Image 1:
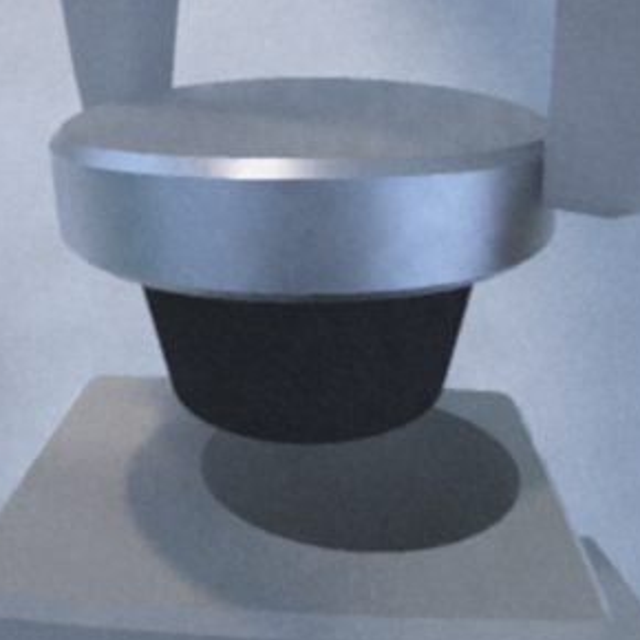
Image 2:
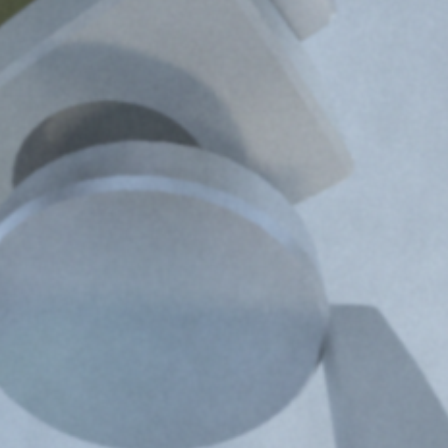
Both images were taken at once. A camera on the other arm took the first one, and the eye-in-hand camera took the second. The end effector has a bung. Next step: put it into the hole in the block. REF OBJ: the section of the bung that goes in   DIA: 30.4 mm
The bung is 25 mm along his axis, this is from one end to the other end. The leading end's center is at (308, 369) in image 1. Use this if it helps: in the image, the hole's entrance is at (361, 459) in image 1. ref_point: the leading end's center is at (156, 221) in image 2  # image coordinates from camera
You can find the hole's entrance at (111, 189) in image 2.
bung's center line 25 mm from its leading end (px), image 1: (306, 108)
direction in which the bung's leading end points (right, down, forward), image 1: [0.02, 0.82, 0.58]
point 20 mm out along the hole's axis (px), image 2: (100, 281)
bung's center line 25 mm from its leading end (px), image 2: (143, 342)
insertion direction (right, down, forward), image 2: [0.04, -0.64, 0.76]
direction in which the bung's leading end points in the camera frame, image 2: [0.07, -0.56, 0.82]
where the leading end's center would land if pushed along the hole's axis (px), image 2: (157, 191)
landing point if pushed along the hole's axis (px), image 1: (305, 437)
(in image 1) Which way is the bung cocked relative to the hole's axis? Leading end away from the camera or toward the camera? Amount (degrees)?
away, 6°
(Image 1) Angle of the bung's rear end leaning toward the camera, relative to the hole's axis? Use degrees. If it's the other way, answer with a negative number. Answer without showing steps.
6
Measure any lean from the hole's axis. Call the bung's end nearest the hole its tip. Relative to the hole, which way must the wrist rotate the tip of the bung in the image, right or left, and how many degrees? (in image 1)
Left, 2 degrees
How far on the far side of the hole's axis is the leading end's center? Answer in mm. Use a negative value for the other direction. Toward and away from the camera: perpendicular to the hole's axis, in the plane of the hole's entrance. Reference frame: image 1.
4.0
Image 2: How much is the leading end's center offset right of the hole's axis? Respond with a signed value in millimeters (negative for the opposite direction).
6.9
